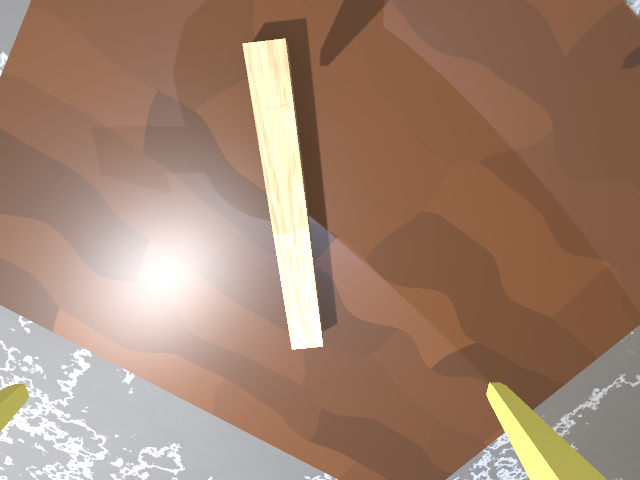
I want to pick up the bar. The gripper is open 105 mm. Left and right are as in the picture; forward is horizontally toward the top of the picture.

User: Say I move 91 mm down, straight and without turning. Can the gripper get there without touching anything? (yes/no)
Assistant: yes

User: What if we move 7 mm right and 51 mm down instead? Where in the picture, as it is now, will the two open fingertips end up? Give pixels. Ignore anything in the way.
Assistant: (153, 283) and (444, 283)
